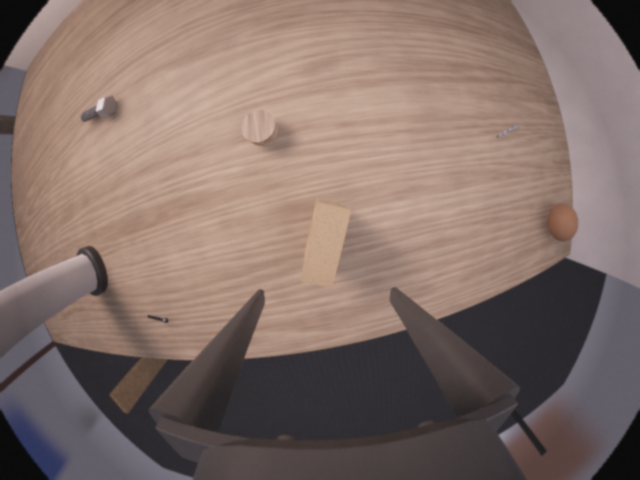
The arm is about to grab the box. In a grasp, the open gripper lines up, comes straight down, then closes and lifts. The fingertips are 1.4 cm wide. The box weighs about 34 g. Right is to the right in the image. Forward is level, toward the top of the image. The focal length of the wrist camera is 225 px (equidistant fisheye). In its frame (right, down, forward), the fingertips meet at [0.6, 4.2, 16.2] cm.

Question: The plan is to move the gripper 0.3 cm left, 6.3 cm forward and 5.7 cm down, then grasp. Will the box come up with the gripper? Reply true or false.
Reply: true

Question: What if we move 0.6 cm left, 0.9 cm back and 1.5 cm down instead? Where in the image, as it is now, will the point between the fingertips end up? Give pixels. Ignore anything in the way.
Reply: [319, 298]

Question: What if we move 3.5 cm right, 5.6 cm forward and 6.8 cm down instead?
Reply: [359, 212]
